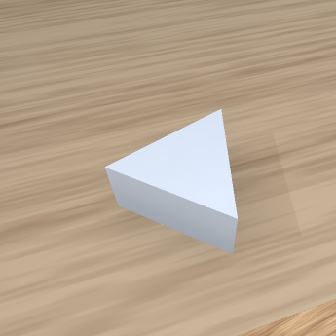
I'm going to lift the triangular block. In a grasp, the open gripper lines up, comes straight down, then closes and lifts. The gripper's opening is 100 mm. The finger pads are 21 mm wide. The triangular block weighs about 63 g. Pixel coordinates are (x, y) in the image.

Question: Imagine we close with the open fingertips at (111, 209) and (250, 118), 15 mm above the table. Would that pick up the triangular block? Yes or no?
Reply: Yes
